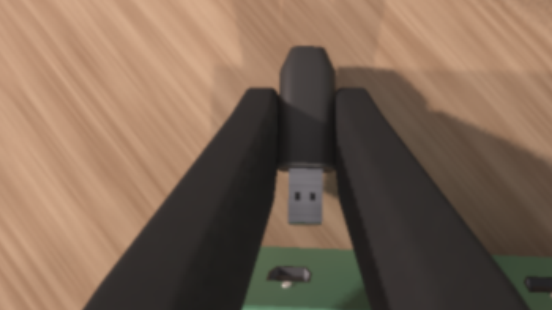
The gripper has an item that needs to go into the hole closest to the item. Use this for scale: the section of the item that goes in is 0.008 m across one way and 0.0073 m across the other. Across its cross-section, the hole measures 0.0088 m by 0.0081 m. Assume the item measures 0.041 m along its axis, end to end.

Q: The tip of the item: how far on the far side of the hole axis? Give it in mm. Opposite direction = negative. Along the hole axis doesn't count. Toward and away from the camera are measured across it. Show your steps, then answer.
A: Leading end at (304, 224), hole at (289, 273)
Gap along the axis ≈ 10.5 mm
Pushed straight in, it lands at (304, 273)
Its miss has a component of 1.0 px away from the camera
Scale that way ≈ 1.65 px/mm
Offset = 1.0 / 1.65 = 0.6 mm
So: 0.6
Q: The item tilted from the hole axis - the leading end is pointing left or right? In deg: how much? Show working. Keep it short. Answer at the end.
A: Leading end at (304, 224)
30 mm back along its center line: (307, 94)
If it were straight, that would be at (306, 92)
The difference has a component of 1.1 px right
At about 4.02 px/mm, that's 1.1 / 4.02 = 0.3 mm
Its back end leans asin(0.3 / 30) = 1° that way, so its leading end points left
So: left, 1 degree
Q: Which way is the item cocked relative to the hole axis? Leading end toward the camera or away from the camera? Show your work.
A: If it were straight, the item would be seen about 74° from end-on
It's seen about 94° from end-on
Its back end leans 94 - 74 = 20° away from the camera, so its leading end points toward the camera
So: toward
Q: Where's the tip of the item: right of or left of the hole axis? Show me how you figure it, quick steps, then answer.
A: Leading end at (304, 224), hole at (289, 273)
Gap along the axis ≈ 10.5 mm
Pushed straight in, it lands at (304, 273)
Its miss has a component of 14.5 px right
Scale that way ≈ 4.33 px/mm
Offset = 14.5 / 4.33 = 3.3 mm
So: right
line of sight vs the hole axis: 71 degrees
